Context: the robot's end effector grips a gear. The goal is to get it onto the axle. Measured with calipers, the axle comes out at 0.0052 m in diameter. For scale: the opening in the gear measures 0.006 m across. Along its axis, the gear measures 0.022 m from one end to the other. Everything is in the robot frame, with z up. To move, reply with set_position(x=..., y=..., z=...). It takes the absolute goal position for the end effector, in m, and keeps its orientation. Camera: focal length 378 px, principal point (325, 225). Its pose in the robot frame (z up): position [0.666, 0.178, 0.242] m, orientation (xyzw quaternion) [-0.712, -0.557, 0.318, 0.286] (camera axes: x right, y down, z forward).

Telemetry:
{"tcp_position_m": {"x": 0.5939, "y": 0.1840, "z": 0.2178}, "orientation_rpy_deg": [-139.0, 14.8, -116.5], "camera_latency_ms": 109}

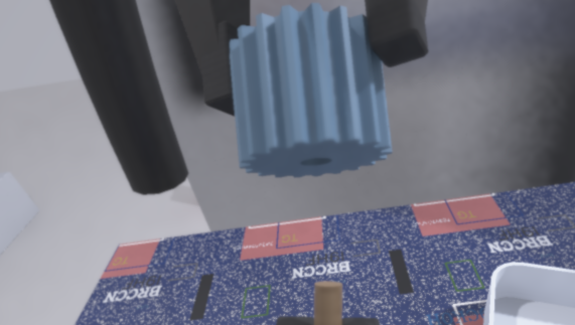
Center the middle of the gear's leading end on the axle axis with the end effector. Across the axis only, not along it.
set_position(x=0.5955, y=0.1865, z=0.2183)

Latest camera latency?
109 ms
